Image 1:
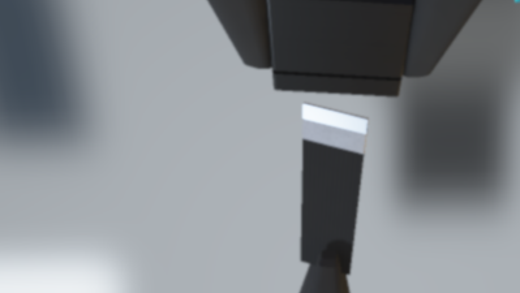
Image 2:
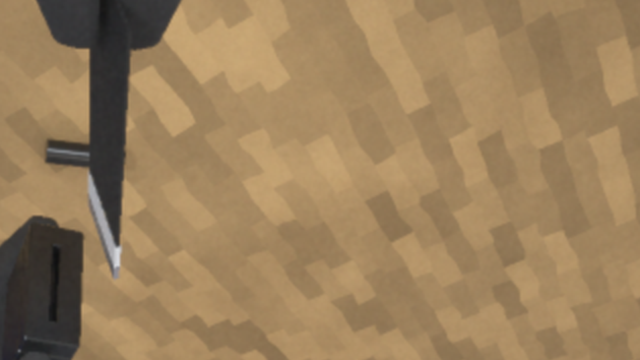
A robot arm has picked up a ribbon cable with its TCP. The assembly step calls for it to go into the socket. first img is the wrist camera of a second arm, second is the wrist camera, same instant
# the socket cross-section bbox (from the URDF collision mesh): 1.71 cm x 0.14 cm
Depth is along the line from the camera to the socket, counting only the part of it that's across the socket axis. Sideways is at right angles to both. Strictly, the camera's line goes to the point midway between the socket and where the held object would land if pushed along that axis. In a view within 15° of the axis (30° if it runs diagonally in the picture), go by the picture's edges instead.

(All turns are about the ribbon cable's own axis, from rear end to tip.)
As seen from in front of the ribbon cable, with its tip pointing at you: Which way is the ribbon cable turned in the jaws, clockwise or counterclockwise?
clockwise

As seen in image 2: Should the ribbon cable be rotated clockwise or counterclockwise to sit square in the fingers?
clockwise
